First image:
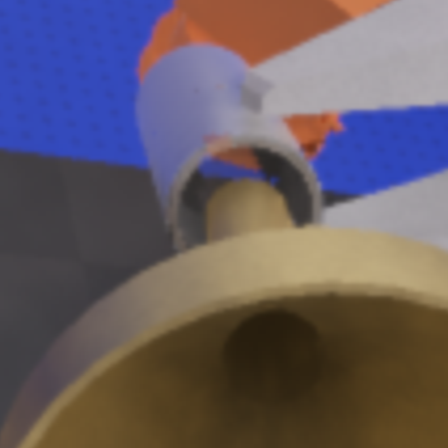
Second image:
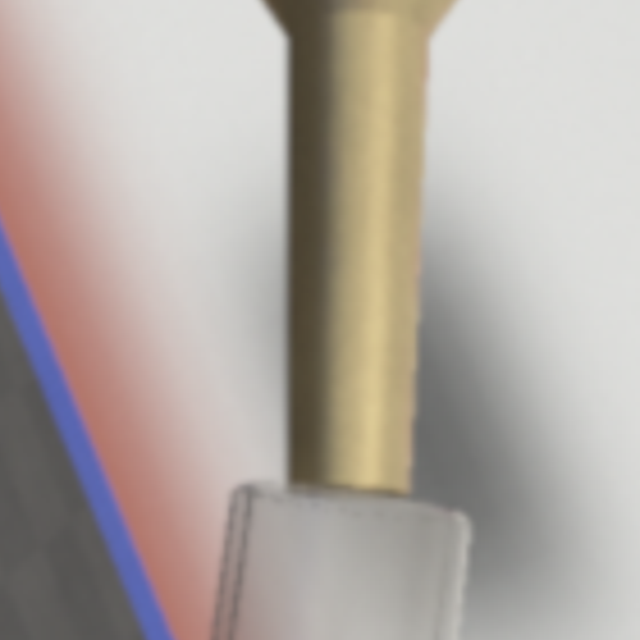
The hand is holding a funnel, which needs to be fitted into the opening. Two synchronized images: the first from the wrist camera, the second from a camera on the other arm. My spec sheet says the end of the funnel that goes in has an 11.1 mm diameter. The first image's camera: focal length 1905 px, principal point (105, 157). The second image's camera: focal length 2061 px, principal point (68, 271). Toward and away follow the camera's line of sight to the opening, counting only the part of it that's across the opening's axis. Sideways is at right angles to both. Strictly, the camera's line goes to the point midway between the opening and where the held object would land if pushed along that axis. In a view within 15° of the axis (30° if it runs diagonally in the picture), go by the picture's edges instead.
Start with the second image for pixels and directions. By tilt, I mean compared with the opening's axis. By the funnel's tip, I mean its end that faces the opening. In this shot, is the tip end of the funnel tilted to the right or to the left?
It's tilted to the right.

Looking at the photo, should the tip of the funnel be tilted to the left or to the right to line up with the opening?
To the left.

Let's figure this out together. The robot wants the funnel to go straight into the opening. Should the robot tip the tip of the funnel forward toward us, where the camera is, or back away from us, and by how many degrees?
Back away from us, 2 degrees.
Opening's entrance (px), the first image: (245, 212)
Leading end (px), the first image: (246, 216)
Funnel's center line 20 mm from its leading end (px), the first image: (260, 290)
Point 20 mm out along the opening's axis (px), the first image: (269, 267)
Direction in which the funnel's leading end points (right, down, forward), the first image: [0.00, -0.34, 0.94]
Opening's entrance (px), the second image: (350, 502)
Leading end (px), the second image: (347, 493)
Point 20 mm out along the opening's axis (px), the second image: (384, 237)
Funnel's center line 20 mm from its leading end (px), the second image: (353, 228)
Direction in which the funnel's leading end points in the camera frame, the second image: [-0.05, 0.97, -0.22]
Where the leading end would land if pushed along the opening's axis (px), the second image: (346, 501)
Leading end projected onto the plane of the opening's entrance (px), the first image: (245, 215)

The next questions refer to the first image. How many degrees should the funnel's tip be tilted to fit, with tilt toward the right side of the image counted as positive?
-5°

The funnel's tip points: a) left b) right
b
